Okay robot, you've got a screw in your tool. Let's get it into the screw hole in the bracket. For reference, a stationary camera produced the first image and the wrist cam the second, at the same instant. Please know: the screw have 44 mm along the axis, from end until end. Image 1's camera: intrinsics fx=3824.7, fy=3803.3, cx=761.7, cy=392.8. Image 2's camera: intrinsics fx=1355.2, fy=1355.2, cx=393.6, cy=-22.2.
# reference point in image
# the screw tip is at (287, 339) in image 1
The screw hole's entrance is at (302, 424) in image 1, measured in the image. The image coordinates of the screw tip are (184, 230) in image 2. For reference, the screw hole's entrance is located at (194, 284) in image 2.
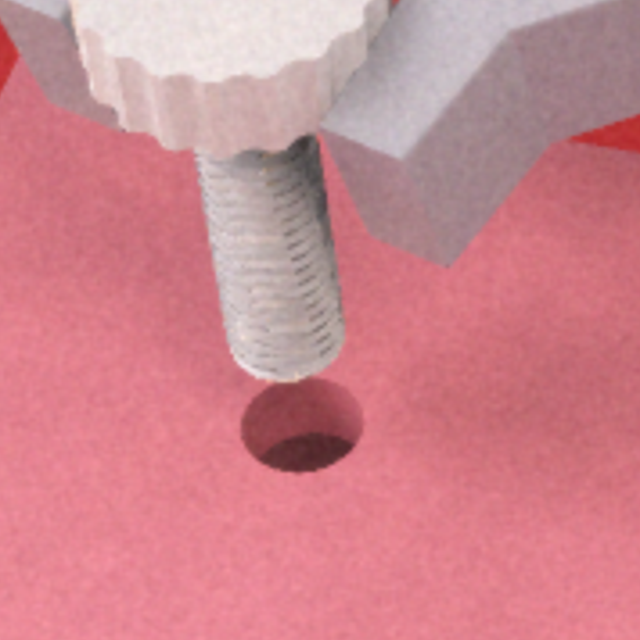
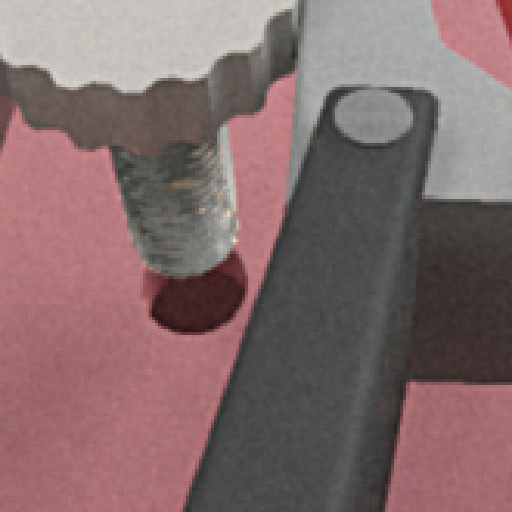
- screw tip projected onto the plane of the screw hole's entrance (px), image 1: (300, 426)
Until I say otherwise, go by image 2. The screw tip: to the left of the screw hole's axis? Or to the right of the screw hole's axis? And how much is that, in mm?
right, 0.1 mm
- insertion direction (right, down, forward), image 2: [-0.04, 0.59, 0.81]
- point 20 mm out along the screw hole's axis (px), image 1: (279, 273)
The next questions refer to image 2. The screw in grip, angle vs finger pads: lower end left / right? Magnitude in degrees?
0°
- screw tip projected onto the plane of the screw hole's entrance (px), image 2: (194, 282)
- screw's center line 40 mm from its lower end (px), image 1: (233, 2)
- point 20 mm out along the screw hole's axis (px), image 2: (176, 191)
